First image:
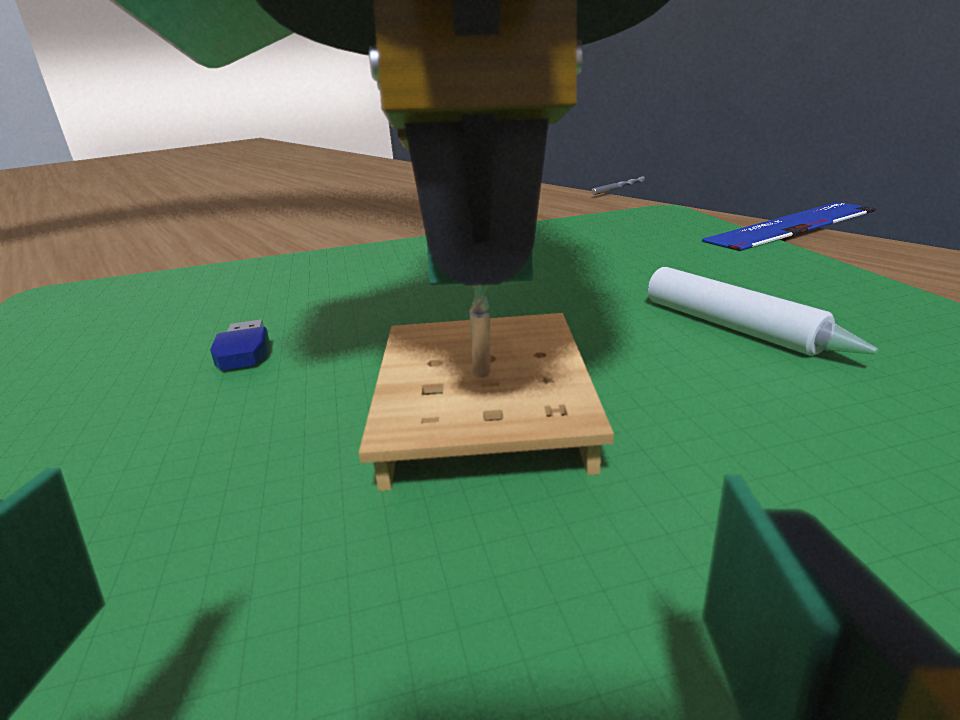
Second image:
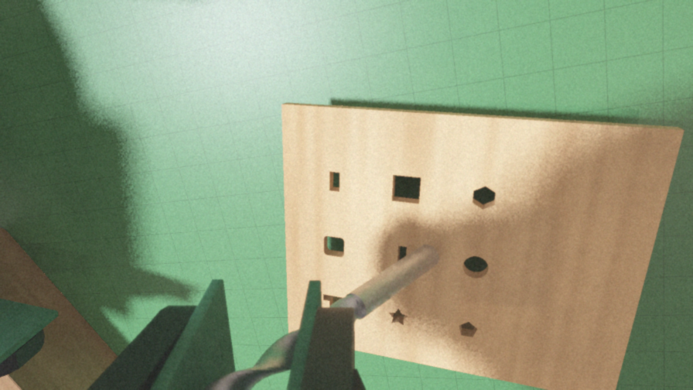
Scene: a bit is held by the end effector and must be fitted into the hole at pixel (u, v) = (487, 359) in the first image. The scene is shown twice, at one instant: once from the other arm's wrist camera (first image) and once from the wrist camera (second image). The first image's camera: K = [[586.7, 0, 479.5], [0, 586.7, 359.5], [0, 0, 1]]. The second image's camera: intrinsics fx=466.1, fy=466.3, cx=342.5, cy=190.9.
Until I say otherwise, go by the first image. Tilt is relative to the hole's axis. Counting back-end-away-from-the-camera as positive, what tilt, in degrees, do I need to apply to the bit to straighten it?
25 degrees

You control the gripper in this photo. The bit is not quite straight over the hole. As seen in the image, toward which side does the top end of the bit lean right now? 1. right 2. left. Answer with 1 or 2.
1

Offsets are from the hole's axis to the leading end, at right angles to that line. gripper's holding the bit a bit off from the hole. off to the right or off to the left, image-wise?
to the left

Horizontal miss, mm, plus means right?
-2 mm

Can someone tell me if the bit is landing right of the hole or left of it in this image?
It's landing left of it.

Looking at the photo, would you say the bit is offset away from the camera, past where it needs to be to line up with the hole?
No

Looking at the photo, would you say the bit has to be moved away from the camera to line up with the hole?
Yes

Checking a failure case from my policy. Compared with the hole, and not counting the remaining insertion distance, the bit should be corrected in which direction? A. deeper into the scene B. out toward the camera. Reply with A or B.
A
